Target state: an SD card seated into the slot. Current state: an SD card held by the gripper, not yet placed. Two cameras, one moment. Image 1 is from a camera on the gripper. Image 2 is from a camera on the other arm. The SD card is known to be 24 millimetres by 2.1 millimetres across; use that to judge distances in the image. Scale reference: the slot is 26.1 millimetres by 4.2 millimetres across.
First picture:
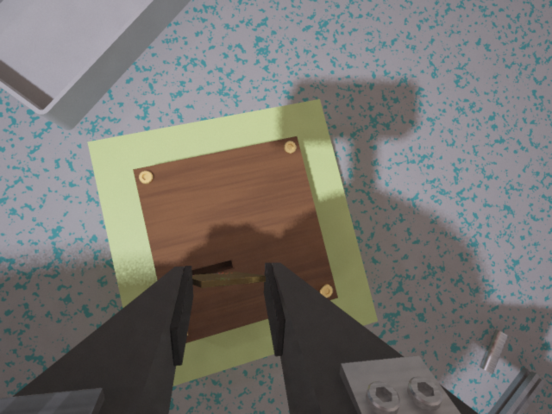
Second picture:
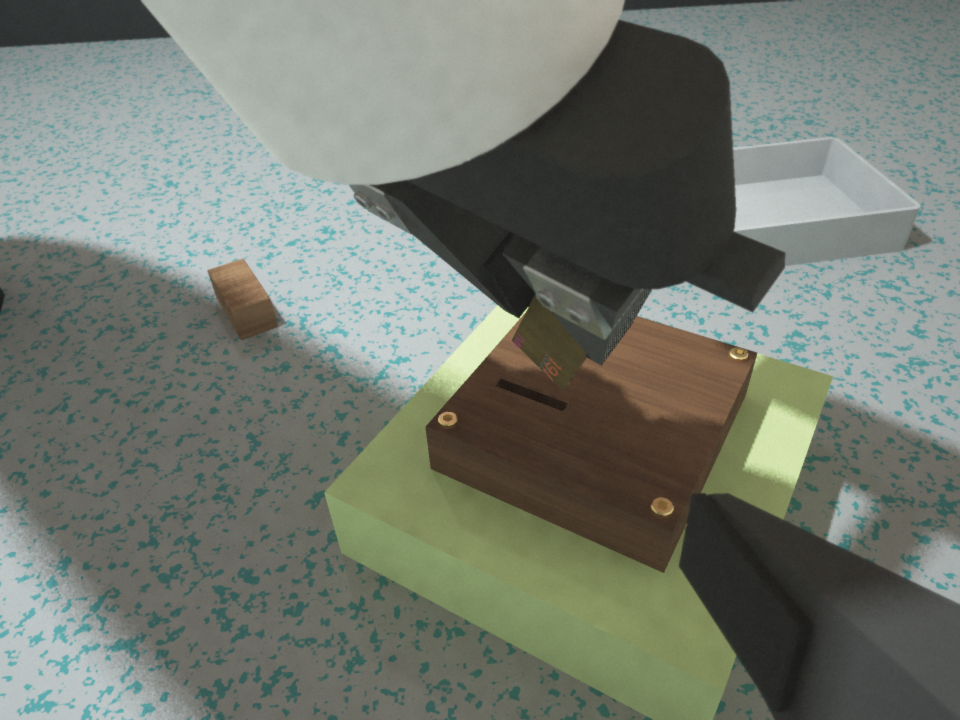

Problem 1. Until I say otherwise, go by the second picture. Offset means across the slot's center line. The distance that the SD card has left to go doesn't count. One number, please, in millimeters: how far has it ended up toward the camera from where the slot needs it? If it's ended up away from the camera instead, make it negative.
+2.5 mm
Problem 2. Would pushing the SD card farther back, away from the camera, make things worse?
No
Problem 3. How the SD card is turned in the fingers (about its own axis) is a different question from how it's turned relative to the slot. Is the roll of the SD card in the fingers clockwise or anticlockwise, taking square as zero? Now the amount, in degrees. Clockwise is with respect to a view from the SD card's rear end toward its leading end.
anticlockwise, 1 deg
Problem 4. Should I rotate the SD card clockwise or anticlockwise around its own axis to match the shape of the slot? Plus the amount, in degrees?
anticlockwise, 13 deg
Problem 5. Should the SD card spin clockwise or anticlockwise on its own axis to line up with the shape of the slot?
anticlockwise
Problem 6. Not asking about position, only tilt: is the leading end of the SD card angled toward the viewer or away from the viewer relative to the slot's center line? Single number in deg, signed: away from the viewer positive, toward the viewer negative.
11
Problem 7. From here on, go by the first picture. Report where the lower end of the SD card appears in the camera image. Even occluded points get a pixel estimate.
x=210, y=276
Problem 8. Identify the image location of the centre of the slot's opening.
x=206, y=270
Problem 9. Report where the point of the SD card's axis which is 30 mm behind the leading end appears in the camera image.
x=234, y=281
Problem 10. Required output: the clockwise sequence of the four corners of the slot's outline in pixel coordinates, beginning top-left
x=178, y=273, x=231, y=260, x=233, y=268, x=180, y=282
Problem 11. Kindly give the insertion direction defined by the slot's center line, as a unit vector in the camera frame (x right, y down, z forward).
[-0.13, 0.09, 0.99]
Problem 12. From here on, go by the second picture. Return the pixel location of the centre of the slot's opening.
x=531, y=393
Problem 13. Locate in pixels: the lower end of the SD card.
x=538, y=364
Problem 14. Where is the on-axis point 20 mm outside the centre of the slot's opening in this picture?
x=531, y=348
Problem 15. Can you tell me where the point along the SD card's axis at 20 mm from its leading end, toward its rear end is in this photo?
x=560, y=327
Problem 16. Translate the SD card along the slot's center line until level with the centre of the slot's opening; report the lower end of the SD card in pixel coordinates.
x=538, y=398
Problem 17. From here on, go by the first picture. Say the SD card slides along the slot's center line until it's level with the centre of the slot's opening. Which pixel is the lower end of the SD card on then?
x=213, y=271
